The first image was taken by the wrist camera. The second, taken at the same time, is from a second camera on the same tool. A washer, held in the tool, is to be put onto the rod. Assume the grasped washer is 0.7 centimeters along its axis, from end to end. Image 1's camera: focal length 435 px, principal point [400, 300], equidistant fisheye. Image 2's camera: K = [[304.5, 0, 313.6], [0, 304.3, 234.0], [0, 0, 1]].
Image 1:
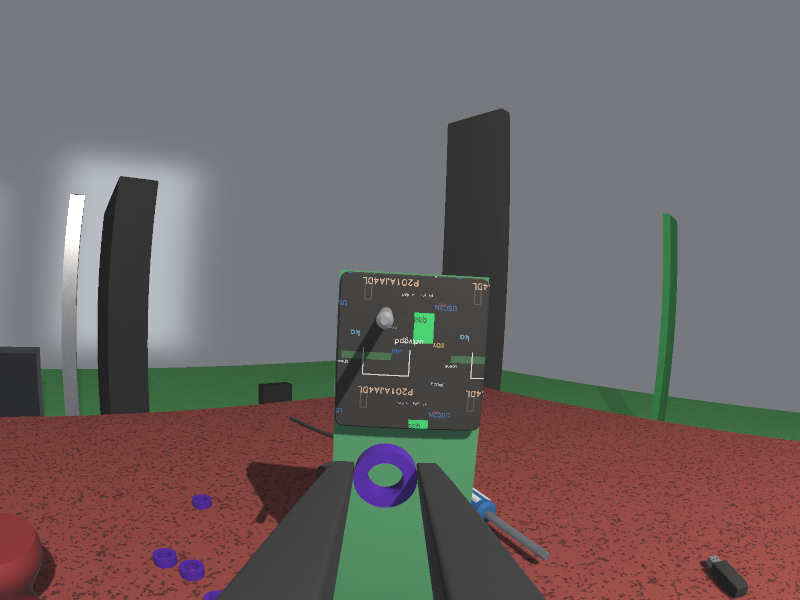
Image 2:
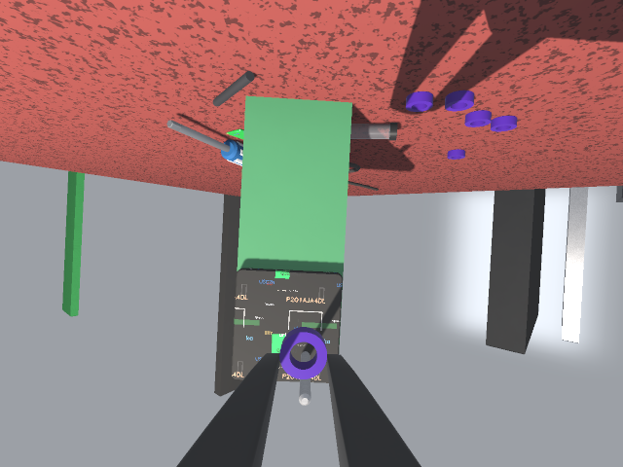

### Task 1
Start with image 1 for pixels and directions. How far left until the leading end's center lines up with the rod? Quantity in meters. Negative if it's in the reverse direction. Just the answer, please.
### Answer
+0.0003
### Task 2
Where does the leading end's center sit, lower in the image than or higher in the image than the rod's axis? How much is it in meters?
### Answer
Lower, 0.0439 m
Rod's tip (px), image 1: [384, 320]
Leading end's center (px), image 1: [385, 471]
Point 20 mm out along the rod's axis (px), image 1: [384, 323]
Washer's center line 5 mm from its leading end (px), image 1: [385, 477]
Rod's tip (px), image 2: [304, 401]
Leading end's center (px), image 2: [303, 349]
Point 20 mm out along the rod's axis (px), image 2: [304, 424]
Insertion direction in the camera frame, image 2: [-0.02, -0.01, 1.00]
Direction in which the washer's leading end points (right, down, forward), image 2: [-0.02, -0.01, 1.00]
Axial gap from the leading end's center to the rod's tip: 0.0398 m
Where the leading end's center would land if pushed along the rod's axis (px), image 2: [304, 320]
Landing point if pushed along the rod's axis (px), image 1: [386, 431]
